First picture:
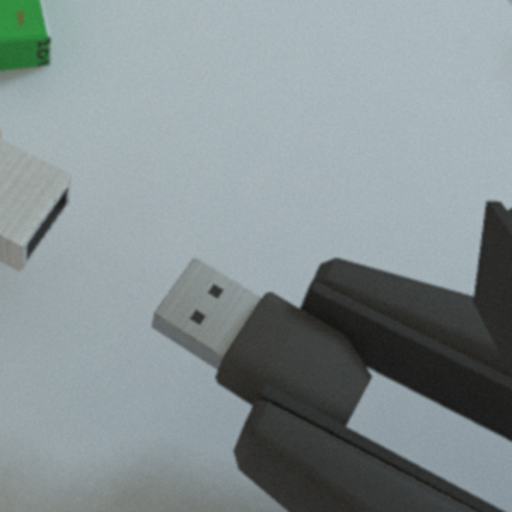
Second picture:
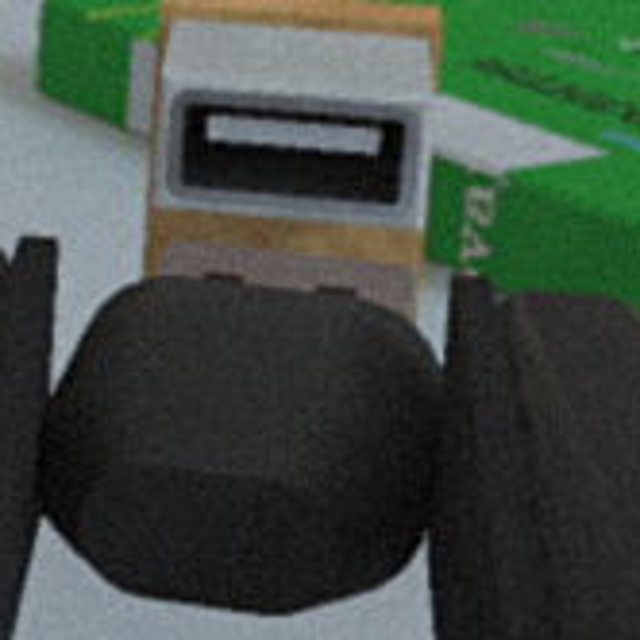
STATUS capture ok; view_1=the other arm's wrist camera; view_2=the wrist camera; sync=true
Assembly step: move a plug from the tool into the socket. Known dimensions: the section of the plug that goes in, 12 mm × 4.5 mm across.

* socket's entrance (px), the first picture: (47, 223)
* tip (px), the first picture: (172, 291)
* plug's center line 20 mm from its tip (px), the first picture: (289, 364)
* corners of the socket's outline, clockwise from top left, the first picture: (67, 186), (66, 204), (26, 261), (26, 244)
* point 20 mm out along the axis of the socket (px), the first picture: (159, 282)
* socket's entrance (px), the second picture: (291, 153)
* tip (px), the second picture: (287, 294)
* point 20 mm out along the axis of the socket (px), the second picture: (287, 262)
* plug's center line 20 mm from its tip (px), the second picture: (240, 441)
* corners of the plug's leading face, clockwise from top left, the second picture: (169, 235), (415, 264), (407, 353), (163, 322)
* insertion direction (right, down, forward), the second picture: [0.15, -0.19, 0.97]
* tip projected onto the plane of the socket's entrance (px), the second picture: (292, 169)
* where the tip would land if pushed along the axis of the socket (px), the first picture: (47, 226)
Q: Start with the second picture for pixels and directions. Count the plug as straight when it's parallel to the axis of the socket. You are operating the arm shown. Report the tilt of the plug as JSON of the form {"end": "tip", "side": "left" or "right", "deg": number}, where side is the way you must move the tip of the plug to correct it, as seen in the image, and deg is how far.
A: {"end": "tip", "side": "left", "deg": 5}
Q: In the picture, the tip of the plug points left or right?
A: right
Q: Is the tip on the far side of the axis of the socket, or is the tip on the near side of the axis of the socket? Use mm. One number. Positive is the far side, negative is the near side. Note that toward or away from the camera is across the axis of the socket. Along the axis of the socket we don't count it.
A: 1
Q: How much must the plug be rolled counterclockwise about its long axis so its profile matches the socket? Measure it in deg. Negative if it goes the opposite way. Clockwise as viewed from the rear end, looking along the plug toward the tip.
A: 0
